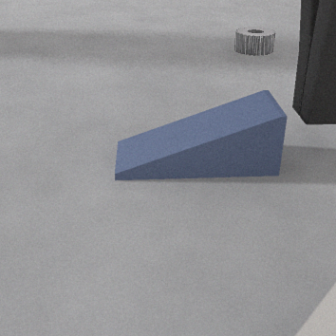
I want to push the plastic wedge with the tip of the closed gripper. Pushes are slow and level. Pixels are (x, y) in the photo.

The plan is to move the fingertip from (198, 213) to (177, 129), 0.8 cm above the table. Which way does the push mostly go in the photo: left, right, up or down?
up

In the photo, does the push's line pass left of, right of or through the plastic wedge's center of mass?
Left of it

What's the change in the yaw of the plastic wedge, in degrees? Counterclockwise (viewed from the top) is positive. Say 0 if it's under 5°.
-58
